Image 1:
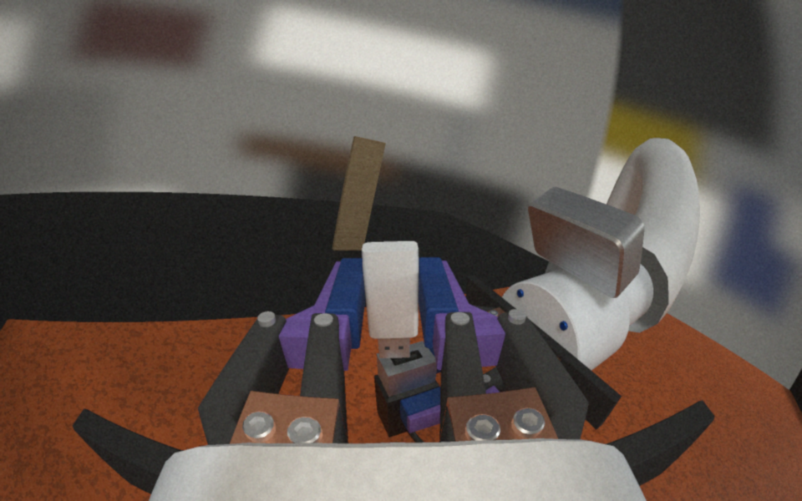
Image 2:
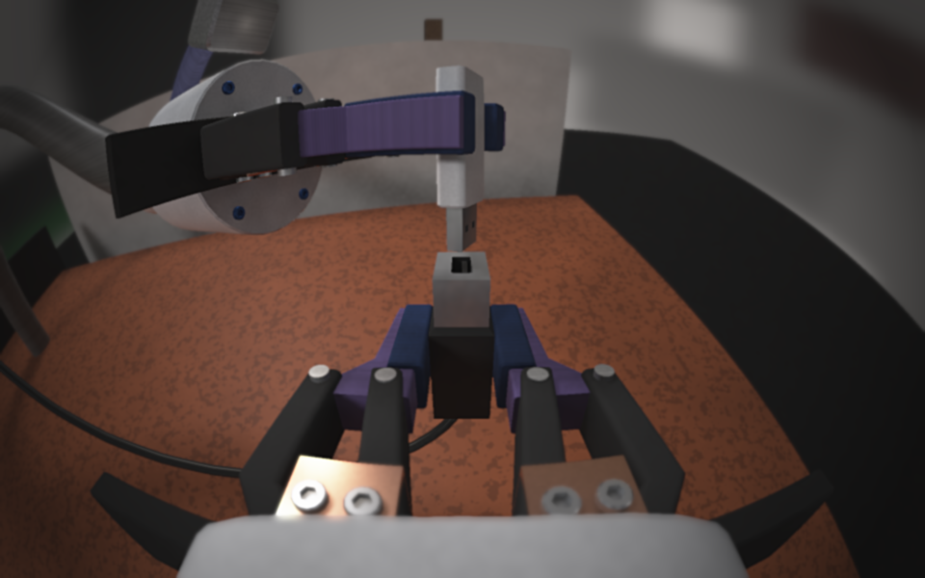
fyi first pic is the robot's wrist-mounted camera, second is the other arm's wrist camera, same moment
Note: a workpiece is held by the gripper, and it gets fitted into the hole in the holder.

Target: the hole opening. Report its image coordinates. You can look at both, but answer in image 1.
[406, 357]
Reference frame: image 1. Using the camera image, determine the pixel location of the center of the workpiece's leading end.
[394, 354]
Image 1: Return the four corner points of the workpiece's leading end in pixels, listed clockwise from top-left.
[379, 350], [409, 349], [409, 357], [379, 358]
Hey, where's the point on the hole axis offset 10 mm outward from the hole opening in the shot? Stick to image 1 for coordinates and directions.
[406, 339]
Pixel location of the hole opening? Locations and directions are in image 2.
[461, 264]
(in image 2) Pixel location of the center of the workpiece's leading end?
[462, 245]
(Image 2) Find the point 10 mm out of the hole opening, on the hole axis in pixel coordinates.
[461, 228]
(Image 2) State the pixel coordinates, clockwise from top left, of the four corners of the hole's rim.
[452, 256], [470, 256], [471, 273], [450, 273]
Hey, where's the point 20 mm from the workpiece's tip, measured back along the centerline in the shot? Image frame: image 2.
[461, 173]
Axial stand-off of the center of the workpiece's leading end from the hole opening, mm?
3.6 mm
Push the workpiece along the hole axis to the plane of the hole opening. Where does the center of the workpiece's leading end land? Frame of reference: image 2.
[462, 258]
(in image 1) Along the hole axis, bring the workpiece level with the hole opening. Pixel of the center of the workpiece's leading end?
[394, 360]
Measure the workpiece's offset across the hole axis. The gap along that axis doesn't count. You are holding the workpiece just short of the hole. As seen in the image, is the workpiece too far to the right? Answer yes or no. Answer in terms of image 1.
No
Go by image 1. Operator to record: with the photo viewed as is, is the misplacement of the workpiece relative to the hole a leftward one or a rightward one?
Leftward
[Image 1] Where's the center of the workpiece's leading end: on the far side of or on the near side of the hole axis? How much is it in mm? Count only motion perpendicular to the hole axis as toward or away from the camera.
1.7 mm to the near side
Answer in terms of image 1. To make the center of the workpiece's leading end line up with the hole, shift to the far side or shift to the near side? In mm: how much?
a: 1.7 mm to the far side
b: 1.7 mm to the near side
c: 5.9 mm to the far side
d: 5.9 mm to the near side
a
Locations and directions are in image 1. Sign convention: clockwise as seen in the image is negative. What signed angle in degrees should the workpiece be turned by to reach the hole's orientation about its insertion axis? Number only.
21
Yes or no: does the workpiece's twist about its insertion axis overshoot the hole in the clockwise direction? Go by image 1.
Yes
